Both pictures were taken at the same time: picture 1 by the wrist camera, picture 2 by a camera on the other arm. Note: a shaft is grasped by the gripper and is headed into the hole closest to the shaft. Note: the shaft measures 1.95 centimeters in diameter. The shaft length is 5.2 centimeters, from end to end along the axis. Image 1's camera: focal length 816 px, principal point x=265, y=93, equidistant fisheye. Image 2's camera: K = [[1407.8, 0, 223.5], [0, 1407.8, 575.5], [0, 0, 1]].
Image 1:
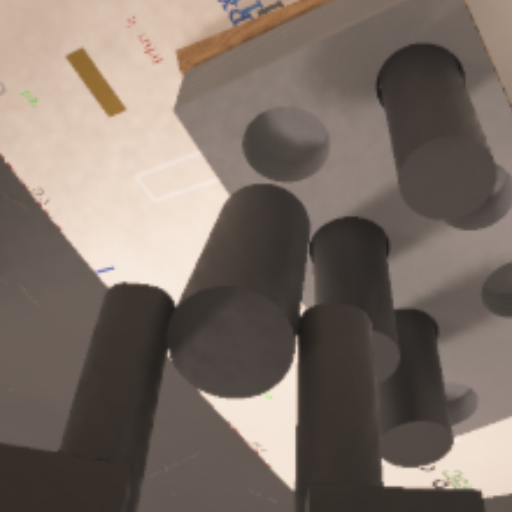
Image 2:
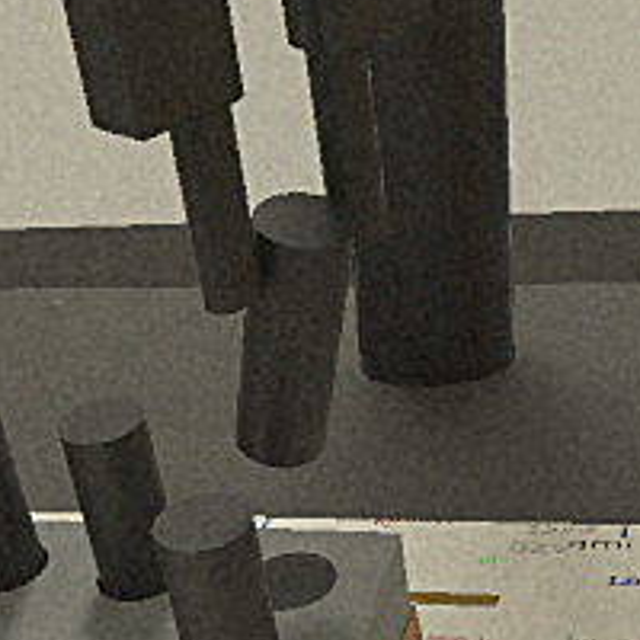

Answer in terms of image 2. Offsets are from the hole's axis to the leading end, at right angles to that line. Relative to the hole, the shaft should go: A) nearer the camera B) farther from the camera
A
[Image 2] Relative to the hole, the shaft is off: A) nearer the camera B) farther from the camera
B
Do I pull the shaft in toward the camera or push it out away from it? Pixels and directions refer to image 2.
Pull it in toward the camera, 1.9 mm.
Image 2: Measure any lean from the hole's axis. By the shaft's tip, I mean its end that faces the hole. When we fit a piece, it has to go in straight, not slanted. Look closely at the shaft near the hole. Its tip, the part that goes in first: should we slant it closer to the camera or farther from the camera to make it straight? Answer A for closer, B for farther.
A
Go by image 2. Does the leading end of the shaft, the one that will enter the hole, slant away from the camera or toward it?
away
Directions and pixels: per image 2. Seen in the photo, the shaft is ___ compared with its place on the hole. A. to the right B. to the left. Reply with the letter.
A
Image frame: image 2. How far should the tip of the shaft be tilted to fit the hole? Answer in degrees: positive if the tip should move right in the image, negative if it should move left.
+12.8°
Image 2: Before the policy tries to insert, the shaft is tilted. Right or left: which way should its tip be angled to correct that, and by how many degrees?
Right, 12.8 degrees
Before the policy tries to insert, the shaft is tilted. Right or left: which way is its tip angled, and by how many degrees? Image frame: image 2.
Left, 12.8 degrees
